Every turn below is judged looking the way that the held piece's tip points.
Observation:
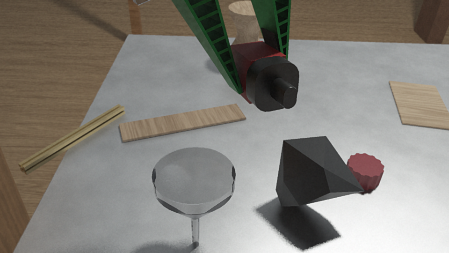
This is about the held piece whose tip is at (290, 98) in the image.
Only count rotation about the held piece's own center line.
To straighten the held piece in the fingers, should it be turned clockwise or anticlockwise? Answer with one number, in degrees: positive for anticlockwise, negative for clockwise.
-17
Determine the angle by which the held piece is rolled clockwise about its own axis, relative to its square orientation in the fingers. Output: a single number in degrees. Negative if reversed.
-17
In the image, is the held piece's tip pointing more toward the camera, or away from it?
toward
